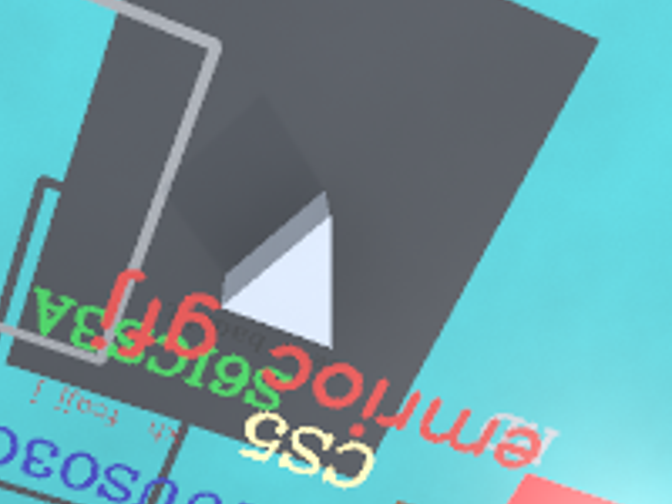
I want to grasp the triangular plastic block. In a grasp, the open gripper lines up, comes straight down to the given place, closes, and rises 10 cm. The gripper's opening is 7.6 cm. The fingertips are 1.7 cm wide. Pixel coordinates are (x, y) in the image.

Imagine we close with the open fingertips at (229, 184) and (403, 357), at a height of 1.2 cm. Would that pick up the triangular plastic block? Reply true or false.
true
